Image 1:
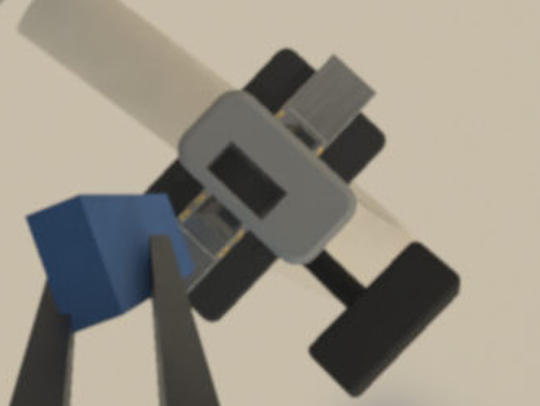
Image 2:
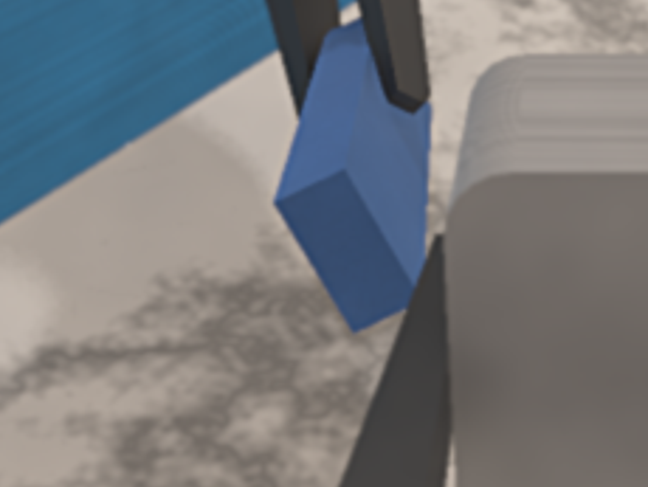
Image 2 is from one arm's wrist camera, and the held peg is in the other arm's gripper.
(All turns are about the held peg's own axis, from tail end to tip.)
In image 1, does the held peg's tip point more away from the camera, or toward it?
Away
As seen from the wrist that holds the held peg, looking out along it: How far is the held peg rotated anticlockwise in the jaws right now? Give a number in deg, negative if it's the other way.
21
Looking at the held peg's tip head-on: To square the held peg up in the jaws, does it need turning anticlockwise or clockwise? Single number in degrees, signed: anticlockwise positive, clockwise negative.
21
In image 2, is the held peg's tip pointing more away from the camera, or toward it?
Toward
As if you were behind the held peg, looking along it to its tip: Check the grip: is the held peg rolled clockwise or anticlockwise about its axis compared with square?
Anticlockwise
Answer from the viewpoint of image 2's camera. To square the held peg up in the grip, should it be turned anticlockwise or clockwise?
Anticlockwise
